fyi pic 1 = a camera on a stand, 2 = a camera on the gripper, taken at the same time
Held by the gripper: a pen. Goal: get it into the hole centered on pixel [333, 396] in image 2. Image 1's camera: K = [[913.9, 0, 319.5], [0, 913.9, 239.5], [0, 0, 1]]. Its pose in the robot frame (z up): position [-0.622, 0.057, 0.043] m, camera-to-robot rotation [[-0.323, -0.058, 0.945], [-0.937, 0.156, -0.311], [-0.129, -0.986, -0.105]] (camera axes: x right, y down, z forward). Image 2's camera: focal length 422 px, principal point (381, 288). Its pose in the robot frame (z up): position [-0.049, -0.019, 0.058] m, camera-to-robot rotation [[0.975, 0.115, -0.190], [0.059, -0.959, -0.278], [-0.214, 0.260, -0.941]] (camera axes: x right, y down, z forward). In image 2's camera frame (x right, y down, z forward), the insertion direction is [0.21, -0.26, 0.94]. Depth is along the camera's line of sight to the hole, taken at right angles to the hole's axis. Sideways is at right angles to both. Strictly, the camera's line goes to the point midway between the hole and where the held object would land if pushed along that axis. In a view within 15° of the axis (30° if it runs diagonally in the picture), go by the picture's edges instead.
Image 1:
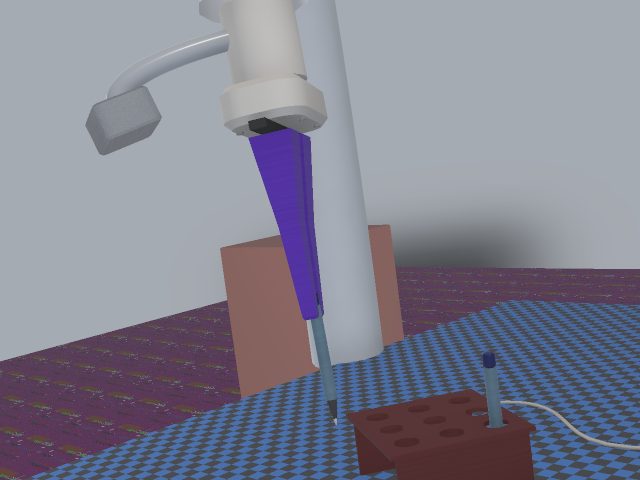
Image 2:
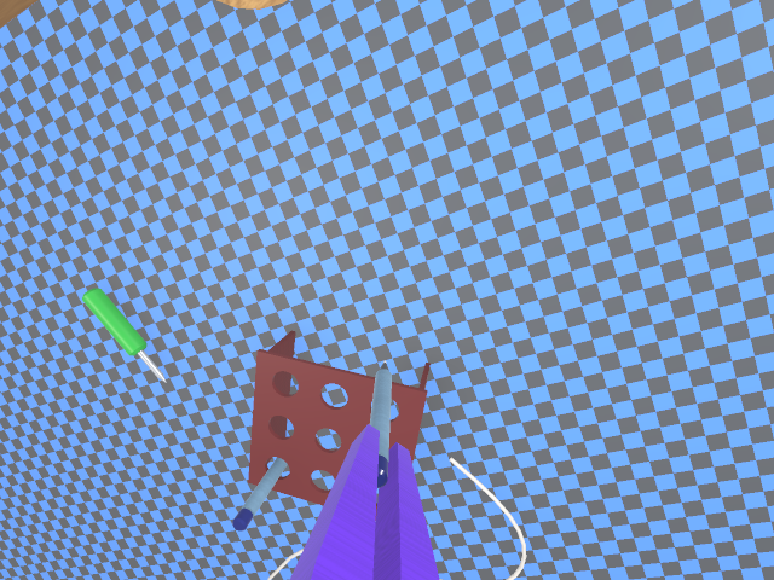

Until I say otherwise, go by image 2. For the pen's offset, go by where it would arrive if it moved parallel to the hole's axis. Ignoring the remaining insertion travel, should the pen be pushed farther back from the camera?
Yes.

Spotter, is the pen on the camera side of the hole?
Yes
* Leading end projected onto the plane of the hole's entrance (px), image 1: (336, 427)
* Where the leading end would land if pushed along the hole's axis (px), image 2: (385, 359)
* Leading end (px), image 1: (336, 424)

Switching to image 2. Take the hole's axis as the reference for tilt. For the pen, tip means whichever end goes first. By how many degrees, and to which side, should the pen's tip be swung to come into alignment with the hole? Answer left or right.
9 degrees, right

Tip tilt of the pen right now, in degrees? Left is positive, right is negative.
+9°
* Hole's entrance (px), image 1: (391, 429)

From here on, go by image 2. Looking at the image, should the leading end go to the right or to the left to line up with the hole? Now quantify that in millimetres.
14 mm left
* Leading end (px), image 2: (384, 361)
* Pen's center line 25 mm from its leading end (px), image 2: (383, 385)
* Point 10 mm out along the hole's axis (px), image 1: (389, 413)
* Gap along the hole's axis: 2 mm
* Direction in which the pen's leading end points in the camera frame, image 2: [0.04, -0.28, 0.96]
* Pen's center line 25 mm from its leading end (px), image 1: (329, 385)

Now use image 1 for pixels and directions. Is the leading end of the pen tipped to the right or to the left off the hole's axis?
Right

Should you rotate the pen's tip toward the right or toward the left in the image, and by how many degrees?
Toward the left, 3°
